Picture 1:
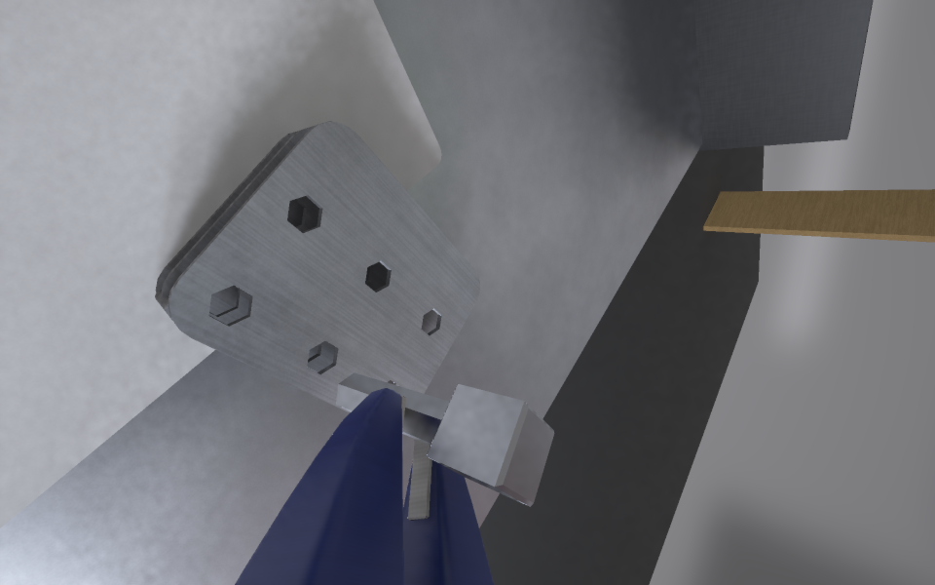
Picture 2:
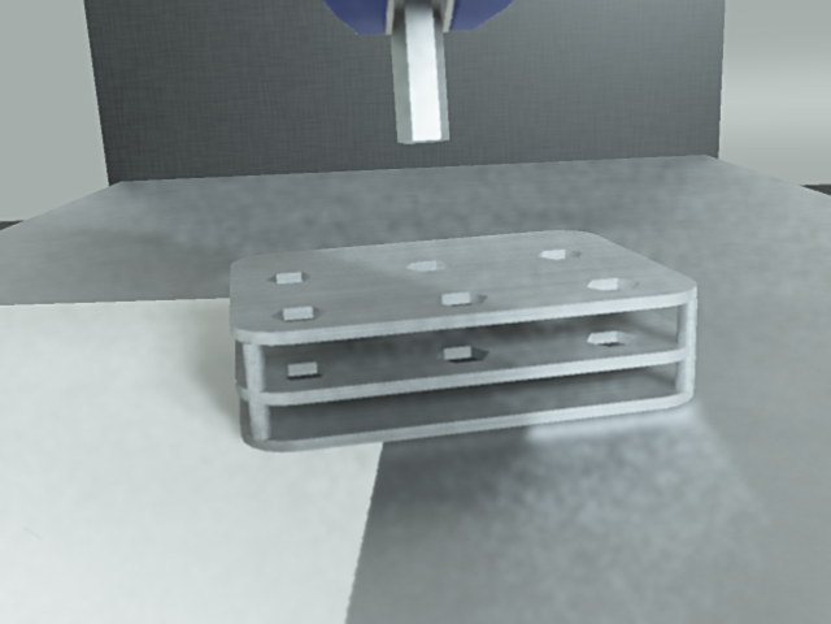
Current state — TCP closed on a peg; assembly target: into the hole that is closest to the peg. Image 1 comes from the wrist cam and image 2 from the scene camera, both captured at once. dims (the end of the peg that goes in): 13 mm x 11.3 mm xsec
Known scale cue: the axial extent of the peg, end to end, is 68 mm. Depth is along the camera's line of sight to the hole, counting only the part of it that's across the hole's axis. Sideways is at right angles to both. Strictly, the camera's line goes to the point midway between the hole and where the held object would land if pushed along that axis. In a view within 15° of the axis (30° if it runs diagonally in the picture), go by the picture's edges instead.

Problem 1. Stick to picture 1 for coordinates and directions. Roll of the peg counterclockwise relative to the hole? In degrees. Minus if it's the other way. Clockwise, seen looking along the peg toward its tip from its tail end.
-2

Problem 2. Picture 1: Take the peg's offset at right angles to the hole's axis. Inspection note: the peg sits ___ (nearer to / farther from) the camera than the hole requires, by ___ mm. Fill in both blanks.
Nearer to, 8.8 mm

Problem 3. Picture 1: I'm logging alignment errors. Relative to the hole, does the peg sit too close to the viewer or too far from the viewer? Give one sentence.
It sits too close to the viewer.

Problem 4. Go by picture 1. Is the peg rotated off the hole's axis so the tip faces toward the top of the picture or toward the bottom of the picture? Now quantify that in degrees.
9° down

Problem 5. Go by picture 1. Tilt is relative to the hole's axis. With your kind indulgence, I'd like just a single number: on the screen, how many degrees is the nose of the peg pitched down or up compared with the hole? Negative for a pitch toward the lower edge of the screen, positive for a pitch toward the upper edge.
-9°

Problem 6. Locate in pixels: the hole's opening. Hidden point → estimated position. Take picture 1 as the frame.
(323, 357)

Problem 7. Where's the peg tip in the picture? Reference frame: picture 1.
(351, 392)

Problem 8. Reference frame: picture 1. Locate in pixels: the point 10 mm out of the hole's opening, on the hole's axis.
(333, 364)

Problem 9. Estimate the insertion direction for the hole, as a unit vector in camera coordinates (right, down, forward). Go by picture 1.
[-0.70, -0.16, 0.69]

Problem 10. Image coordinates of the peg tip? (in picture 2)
(423, 141)

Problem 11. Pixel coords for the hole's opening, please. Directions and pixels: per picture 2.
(461, 298)

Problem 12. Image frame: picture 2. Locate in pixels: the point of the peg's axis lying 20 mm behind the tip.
(418, 58)

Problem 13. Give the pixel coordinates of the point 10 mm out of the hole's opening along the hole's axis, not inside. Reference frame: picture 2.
(459, 262)

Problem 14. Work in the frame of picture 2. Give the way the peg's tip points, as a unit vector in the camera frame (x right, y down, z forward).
[0.07, 0.99, 0.12]

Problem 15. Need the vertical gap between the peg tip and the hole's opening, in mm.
42.3

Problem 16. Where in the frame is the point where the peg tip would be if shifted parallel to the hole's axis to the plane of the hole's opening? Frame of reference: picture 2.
(430, 305)

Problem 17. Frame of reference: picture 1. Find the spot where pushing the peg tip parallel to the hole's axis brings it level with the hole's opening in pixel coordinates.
(300, 356)
